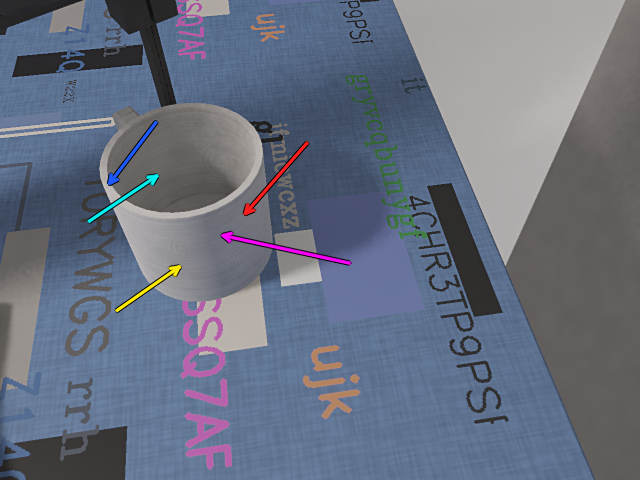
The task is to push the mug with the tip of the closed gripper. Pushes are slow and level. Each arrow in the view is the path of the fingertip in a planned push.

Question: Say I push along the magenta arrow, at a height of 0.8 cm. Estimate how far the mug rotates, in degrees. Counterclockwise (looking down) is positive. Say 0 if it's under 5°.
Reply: 0
